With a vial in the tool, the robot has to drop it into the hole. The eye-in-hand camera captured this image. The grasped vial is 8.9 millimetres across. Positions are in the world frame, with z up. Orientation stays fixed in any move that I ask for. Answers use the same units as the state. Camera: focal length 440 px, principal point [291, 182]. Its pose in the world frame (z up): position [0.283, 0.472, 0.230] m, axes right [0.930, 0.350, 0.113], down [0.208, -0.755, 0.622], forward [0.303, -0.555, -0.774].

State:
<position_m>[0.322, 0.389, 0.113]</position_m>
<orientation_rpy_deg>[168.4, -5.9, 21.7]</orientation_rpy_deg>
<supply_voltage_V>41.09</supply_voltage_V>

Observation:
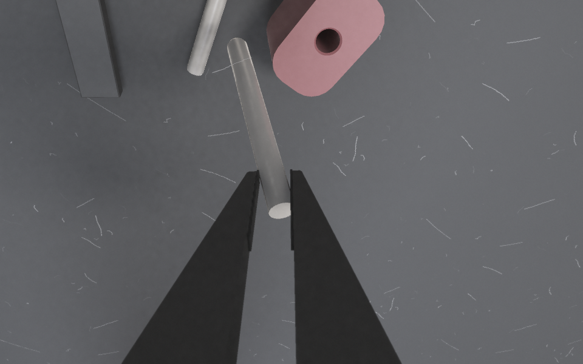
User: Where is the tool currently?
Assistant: [0.322, 0.389, 0.113]

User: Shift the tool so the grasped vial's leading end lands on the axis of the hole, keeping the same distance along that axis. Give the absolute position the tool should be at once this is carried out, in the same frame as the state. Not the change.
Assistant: [0.360, 0.403, 0.113]
